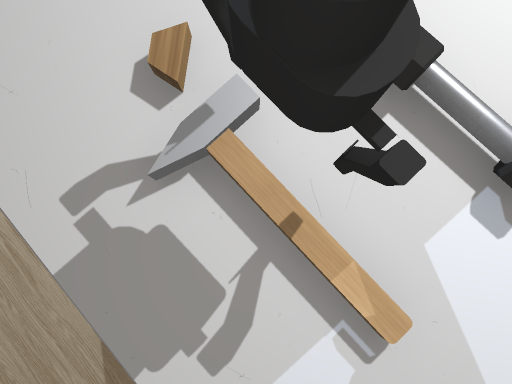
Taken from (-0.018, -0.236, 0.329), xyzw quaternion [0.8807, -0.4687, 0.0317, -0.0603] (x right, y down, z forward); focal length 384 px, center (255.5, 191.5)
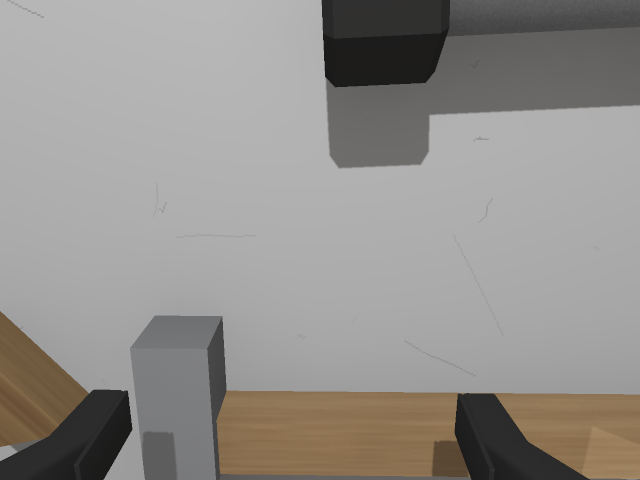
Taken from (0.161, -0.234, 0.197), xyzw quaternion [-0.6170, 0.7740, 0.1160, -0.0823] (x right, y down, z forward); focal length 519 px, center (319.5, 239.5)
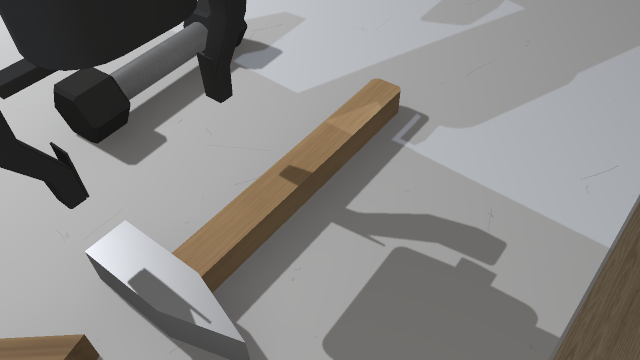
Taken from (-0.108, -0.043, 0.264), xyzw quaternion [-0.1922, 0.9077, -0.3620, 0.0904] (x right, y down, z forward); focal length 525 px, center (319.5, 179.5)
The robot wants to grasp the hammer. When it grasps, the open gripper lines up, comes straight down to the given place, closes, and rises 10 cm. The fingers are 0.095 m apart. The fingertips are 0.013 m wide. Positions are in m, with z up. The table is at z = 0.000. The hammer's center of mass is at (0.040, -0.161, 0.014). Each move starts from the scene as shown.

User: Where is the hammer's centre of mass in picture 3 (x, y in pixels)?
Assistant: (181, 272)

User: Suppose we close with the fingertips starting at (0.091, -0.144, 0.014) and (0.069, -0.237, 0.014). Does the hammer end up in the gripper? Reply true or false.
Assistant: false

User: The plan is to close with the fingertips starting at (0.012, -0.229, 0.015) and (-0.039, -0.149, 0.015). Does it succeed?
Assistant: No
